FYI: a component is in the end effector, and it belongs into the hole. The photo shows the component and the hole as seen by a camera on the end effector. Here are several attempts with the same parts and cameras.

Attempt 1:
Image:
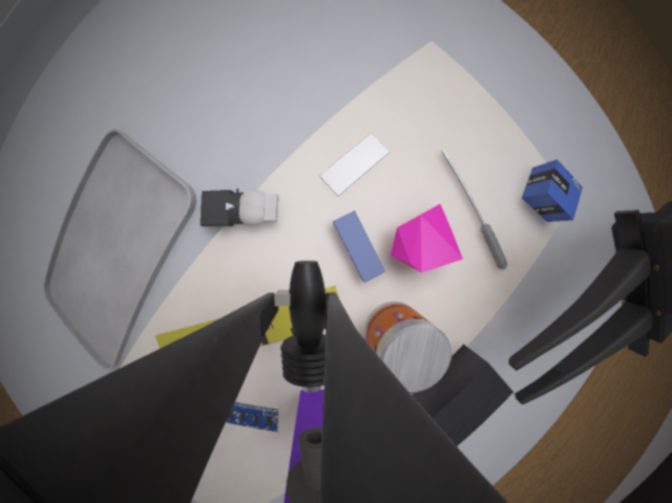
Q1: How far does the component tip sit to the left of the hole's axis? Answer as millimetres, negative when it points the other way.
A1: -0.3
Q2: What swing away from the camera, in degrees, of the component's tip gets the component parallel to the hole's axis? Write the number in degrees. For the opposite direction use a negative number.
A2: -4
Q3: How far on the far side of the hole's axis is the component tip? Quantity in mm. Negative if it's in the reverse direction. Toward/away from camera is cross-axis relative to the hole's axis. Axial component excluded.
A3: +4.9
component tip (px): (311, 387)

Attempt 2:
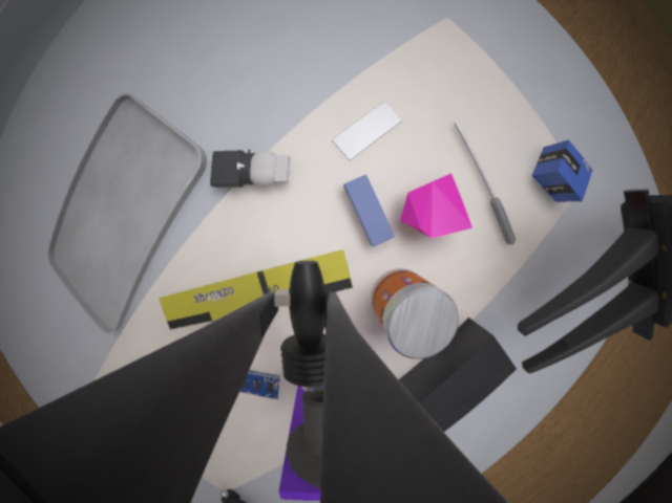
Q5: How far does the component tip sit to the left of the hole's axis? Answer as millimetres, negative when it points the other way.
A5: +4.0
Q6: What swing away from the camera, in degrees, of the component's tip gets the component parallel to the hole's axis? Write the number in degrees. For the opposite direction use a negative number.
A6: -1
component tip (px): (311, 386)
